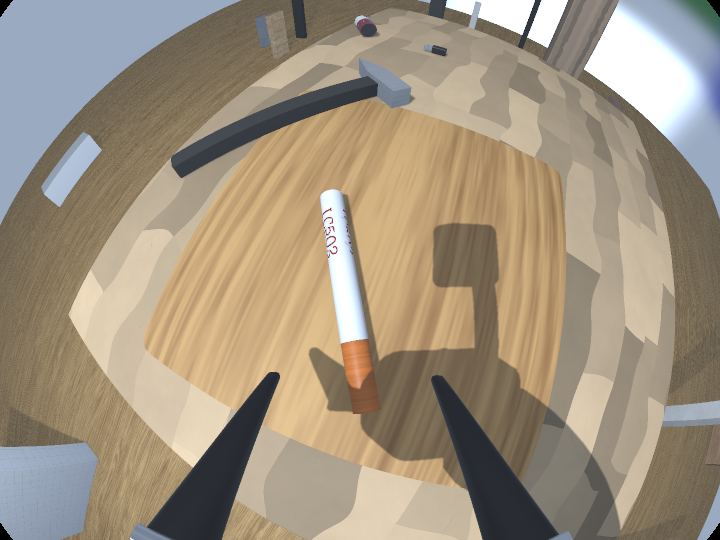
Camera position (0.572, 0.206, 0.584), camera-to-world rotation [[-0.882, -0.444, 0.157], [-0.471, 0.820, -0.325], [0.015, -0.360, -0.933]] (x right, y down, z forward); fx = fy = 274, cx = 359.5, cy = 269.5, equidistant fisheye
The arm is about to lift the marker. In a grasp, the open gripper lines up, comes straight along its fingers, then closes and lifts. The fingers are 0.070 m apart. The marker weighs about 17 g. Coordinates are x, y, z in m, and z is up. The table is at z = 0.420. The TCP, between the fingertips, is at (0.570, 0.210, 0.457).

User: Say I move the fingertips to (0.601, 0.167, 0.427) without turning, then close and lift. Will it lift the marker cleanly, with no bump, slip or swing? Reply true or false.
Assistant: true

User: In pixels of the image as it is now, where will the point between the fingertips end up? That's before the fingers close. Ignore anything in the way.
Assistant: (342, 288)

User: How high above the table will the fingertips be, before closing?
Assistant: 0.007 m

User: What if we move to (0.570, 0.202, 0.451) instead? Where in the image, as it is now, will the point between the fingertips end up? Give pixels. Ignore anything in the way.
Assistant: (362, 366)

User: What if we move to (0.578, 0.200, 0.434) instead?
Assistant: (349, 355)
